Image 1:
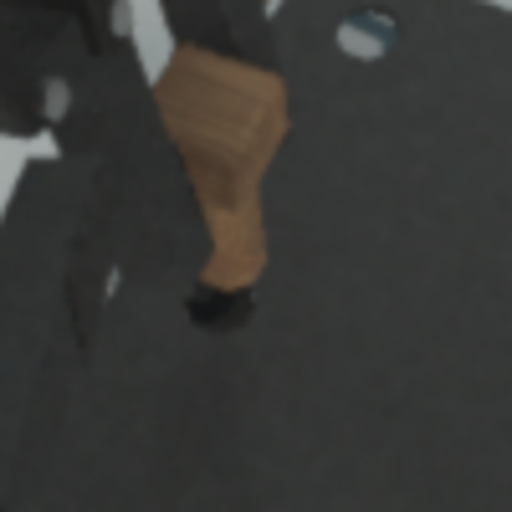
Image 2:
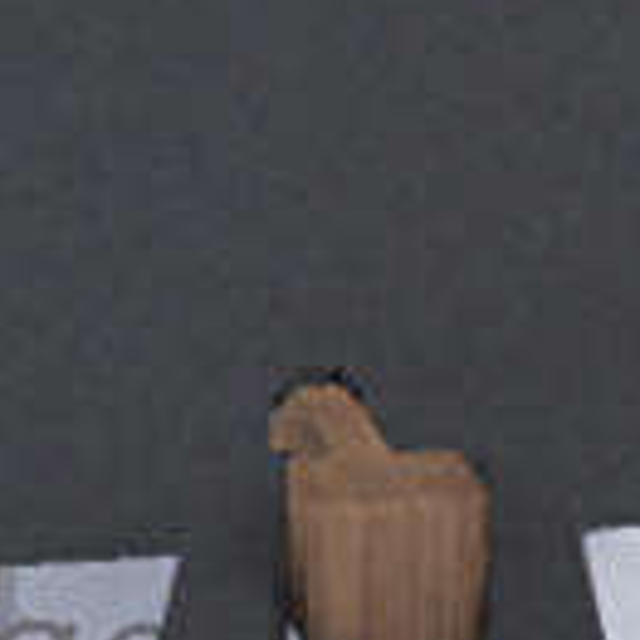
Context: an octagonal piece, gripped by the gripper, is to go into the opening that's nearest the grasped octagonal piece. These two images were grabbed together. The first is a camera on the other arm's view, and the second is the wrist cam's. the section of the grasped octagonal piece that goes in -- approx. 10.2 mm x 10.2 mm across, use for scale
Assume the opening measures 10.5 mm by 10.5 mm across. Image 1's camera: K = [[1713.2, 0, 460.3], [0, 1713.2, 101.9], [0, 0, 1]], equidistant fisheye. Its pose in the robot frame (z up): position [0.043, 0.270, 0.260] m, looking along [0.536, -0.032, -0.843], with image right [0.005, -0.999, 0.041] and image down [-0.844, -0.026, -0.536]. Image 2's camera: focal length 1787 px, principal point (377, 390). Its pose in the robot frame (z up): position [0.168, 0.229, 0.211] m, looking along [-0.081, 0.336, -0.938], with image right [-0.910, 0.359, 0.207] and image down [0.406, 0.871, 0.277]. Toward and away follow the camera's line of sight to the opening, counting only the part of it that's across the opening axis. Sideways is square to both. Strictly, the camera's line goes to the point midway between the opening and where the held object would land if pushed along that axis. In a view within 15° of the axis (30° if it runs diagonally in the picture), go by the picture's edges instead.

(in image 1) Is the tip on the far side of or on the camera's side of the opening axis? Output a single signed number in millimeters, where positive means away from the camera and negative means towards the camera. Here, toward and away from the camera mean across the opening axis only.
1.2
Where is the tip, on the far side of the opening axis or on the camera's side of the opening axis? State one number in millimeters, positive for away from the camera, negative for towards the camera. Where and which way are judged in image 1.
1.2
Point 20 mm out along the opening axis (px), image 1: (208, 242)
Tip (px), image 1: (229, 259)
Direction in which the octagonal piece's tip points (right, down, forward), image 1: [-0.04, 0.55, 0.83]
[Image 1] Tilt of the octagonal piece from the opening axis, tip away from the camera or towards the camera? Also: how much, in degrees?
Towards, 1°
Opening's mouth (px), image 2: (322, 413)
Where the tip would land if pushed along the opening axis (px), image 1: (235, 291)
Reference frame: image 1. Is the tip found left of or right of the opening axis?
Right
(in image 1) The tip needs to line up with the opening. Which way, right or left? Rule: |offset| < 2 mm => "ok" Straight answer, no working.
Left
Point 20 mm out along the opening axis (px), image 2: (356, 469)
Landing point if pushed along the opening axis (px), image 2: (300, 402)
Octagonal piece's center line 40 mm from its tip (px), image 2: (390, 571)
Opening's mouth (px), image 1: (219, 301)
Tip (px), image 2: (317, 431)
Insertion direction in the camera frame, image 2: [-0.21, -0.28, 0.94]
